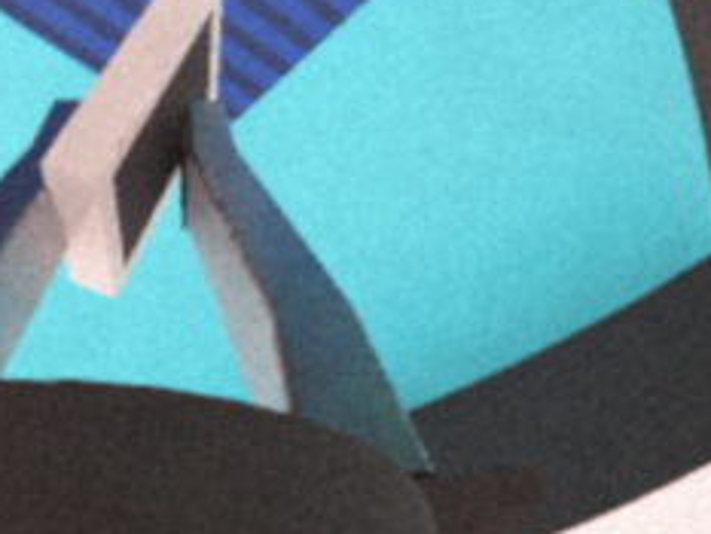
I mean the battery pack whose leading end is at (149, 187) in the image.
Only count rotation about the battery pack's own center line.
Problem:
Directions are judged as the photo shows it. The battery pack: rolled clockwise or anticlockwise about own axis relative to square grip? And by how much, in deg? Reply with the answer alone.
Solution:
22.9° clockwise
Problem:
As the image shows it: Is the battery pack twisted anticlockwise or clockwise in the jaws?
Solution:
Clockwise
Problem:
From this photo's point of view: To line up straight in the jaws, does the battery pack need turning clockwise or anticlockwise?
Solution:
Anticlockwise
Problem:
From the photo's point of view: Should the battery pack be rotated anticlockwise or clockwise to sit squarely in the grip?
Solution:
Anticlockwise
